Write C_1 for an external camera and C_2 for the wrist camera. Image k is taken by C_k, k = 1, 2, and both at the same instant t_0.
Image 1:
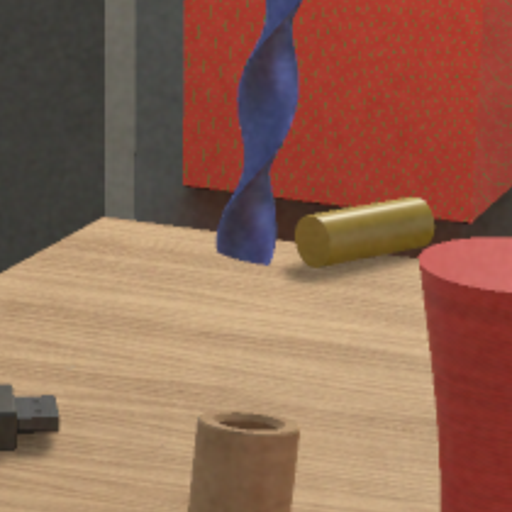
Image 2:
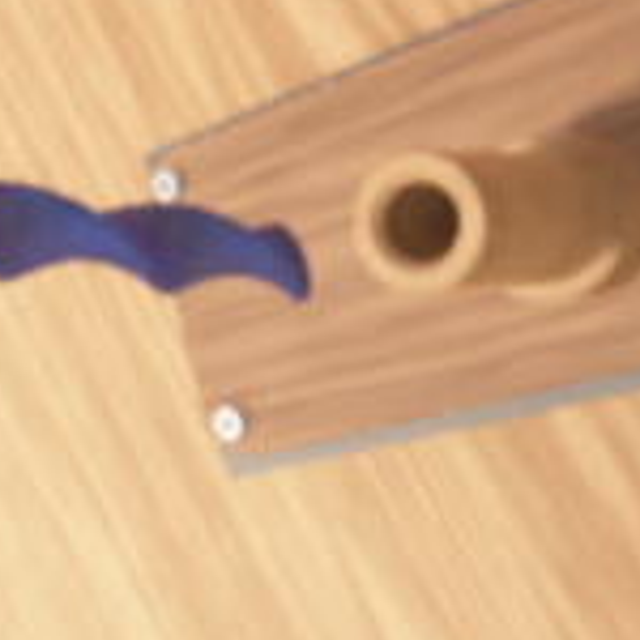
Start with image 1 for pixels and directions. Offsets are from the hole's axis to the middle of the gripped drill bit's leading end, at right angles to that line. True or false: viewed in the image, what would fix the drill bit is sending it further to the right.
True
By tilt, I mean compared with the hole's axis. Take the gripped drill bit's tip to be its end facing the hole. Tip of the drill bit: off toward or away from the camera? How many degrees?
Away, 5°
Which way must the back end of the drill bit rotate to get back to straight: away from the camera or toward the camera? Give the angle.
Away from the camera, 5°
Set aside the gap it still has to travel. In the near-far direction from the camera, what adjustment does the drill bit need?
Move it nearer the camera.
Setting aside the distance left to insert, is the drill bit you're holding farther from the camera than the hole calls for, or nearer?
Farther
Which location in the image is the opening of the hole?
(249, 421)
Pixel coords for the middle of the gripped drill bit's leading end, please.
(243, 257)
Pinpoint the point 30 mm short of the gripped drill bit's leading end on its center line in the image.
(270, 76)
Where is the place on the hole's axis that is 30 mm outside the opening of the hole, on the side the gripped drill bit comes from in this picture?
(268, 242)
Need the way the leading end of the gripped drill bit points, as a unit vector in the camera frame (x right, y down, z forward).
[-0.21, 0.94, 0.27]
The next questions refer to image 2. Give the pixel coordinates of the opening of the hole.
(416, 222)
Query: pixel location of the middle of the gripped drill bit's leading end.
(288, 262)
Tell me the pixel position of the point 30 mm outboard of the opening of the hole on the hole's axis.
(255, 226)
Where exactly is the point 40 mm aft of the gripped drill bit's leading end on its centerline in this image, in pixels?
(33, 235)
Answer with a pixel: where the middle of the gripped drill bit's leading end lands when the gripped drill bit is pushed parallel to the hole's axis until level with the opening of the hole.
(430, 255)
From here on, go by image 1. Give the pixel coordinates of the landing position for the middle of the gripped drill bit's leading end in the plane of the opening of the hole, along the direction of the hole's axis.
(226, 416)
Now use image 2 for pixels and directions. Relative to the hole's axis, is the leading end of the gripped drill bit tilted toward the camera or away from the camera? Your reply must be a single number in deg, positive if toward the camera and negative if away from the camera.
-1
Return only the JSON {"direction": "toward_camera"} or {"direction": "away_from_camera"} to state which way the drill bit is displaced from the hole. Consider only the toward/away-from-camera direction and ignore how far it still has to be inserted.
{"direction": "toward_camera"}
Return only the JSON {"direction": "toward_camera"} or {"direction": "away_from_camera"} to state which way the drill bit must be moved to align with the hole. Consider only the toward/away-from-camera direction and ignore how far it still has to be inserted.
{"direction": "away_from_camera"}
